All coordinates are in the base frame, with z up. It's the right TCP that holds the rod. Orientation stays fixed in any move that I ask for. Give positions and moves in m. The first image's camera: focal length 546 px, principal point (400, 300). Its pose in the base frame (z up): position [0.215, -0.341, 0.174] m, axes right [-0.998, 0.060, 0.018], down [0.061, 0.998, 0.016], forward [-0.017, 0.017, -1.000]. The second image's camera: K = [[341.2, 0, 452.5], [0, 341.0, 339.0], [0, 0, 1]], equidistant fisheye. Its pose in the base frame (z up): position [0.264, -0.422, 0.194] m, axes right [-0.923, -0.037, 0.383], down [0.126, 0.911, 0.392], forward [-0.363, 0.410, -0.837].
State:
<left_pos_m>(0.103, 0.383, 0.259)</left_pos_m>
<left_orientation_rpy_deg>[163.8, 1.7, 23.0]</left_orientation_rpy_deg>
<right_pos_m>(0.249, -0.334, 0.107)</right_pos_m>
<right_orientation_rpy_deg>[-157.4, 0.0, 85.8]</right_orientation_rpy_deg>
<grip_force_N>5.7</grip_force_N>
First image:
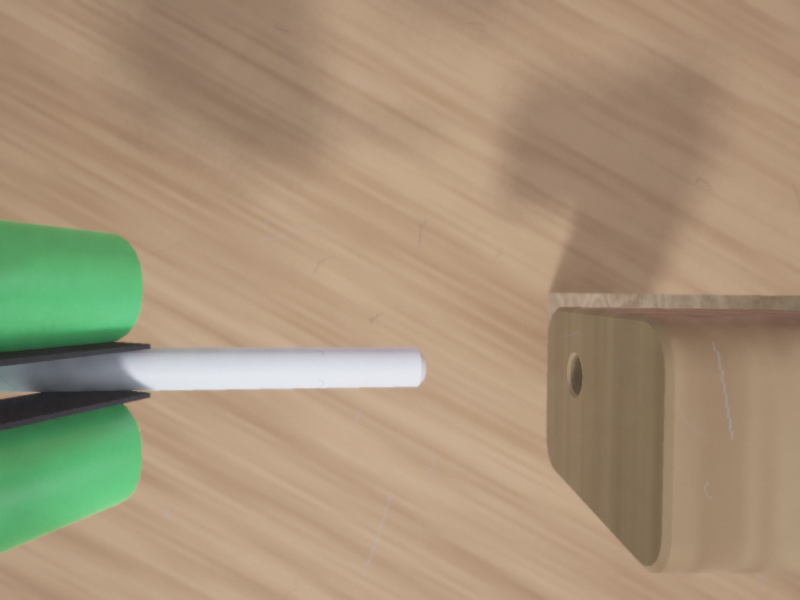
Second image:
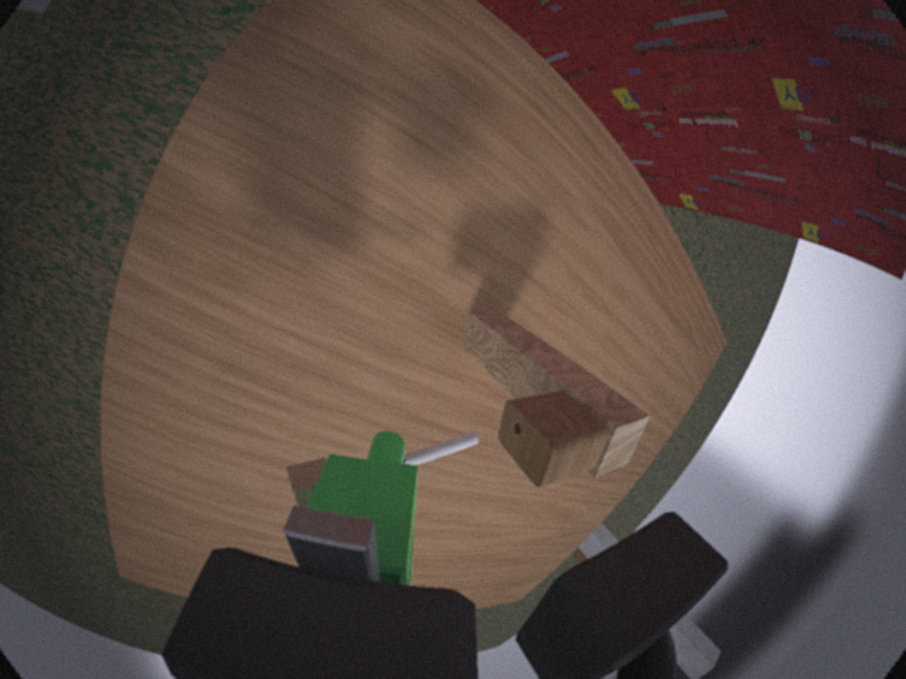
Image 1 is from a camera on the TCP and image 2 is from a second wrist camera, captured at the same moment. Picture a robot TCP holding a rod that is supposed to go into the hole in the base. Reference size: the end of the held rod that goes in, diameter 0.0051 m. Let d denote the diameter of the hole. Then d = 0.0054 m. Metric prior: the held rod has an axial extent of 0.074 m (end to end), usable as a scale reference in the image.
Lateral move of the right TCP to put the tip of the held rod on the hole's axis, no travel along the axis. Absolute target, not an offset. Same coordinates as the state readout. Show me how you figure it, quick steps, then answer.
Now at (0.249, -0.334, 0.107)
Move by (0.000, 0.001, -0.001)
x: 0.249 + 0.000 = 0.249
y: -0.334 + 0.001 = -0.333
z: 0.107 - 0.001 = 0.106
Answer: (0.249, -0.333, 0.106)
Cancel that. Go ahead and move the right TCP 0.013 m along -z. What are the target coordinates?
(0.249, -0.334, 0.094)
